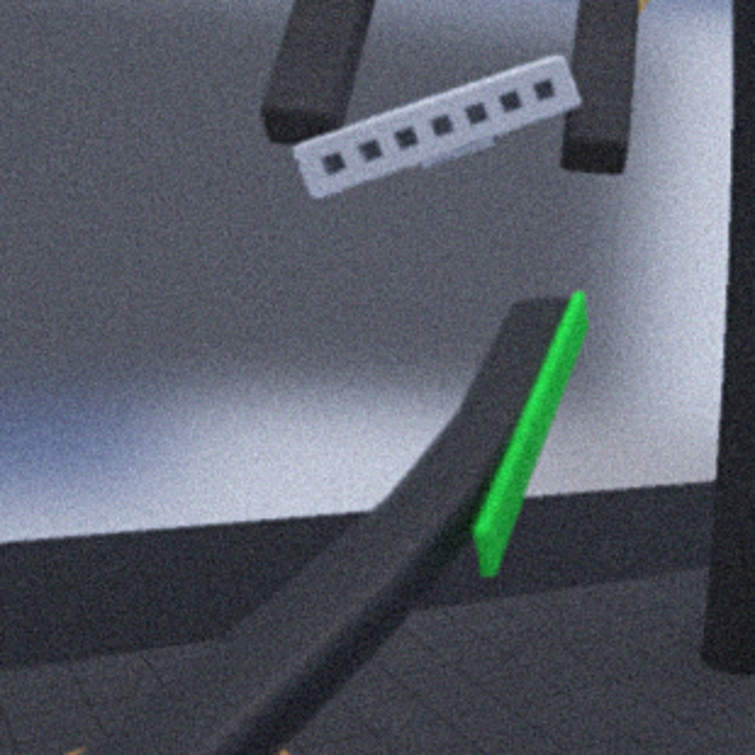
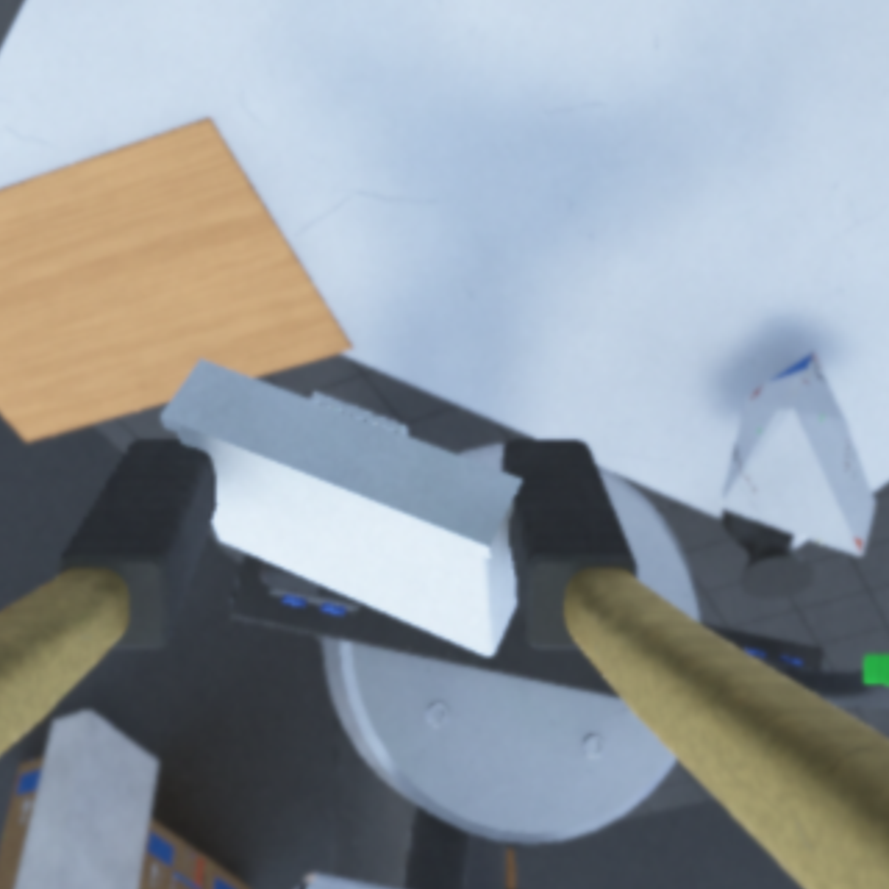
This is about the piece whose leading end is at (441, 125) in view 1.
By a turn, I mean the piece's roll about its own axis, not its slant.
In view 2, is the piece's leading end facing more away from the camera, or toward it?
away

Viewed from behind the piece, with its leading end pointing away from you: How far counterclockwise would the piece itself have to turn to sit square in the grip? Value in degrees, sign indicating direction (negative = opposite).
26
